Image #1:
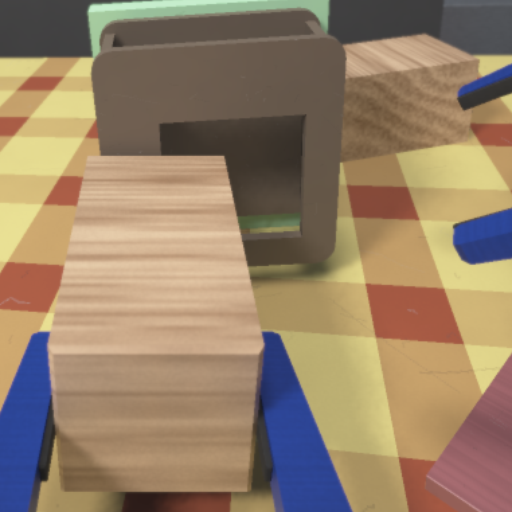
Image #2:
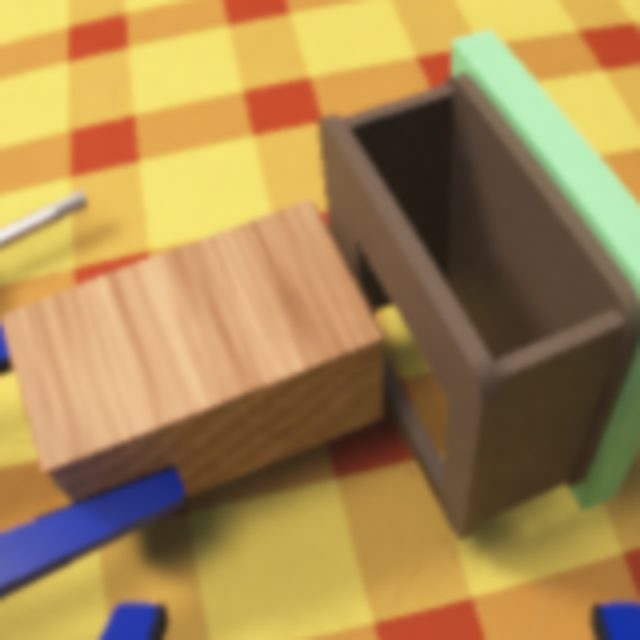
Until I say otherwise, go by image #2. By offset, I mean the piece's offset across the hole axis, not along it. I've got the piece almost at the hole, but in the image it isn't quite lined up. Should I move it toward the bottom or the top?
bottom
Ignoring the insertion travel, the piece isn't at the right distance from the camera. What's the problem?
It's too far from the camera.
